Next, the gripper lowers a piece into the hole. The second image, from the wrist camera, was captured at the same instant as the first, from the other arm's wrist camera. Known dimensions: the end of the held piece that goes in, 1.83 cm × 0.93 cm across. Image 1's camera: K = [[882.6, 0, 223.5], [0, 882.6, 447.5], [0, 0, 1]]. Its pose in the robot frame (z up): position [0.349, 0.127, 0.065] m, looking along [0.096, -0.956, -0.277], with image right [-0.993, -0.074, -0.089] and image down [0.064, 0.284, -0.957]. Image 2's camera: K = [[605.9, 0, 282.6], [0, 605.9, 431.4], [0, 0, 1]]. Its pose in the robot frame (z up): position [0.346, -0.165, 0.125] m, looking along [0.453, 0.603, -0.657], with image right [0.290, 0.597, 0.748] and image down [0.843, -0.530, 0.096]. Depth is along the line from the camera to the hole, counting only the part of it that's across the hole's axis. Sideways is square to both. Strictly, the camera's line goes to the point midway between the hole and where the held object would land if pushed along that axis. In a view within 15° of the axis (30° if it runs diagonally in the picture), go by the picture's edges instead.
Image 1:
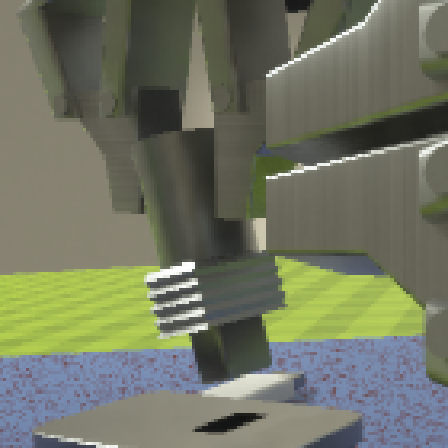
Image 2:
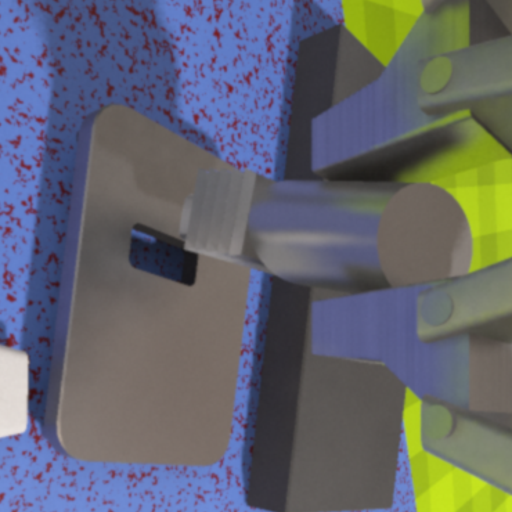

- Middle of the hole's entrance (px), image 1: x=230, y=422
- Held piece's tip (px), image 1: x=238, y=375
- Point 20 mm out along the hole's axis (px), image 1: x=222, y=340
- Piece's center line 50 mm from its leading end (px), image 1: x=187, y=155
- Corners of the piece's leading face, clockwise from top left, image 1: x=200, y=385, x=244, y=370, x=274, y=365, x=230, y=380
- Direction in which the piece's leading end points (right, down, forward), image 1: [0.23, 0.96, 0.15]
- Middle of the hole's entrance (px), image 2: x=165, y=256
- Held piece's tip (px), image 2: x=213, y=226
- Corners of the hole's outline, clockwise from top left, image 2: x=133, y=220, x=199, y=247, x=194, y=288, x=127, y=265
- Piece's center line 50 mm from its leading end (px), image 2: x=412, y=245
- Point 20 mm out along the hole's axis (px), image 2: x=226, y=246
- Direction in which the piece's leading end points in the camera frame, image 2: [-0.71, -0.28, 0.64]
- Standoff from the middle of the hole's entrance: 12.5 mm
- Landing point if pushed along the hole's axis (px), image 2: x=177, y=233
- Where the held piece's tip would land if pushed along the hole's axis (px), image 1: x=242, y=427

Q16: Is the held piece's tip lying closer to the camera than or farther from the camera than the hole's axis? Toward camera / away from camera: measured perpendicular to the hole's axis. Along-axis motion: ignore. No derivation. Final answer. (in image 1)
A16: Closer

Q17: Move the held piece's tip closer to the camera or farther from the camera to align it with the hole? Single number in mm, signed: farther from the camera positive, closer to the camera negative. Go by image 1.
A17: 5.7

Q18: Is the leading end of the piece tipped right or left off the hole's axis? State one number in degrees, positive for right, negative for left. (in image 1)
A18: 8

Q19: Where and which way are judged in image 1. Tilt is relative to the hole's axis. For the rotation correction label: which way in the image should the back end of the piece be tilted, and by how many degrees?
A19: Right, 8°

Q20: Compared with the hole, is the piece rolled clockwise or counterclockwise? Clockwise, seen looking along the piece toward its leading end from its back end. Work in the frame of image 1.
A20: Counterclockwise

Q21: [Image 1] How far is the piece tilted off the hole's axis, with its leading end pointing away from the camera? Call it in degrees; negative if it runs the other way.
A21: -7

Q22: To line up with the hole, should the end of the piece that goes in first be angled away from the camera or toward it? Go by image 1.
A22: away

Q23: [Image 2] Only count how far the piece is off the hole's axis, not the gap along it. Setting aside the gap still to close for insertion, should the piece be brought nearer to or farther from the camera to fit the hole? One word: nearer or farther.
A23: nearer
